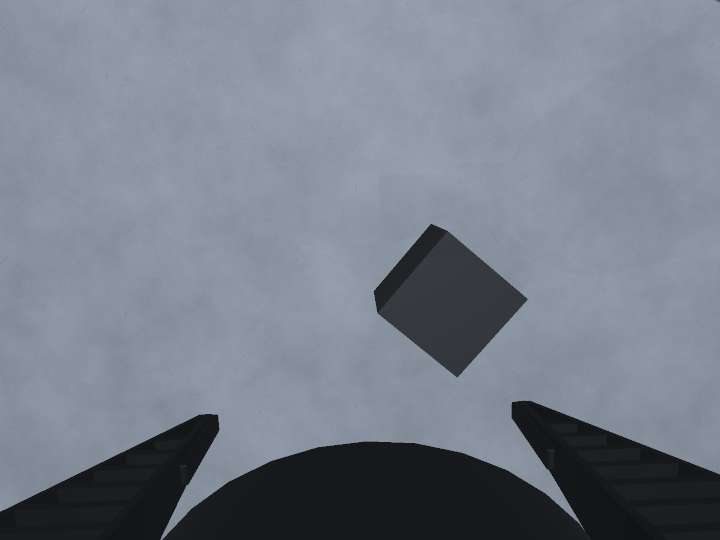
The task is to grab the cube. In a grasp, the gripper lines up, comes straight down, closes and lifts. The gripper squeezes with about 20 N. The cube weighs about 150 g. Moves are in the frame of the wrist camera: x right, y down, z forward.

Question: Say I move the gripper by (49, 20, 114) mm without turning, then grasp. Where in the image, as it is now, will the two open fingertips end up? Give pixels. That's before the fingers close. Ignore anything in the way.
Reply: (379, 390) and (536, 383)

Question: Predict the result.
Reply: The fingers miss it, and close on air.
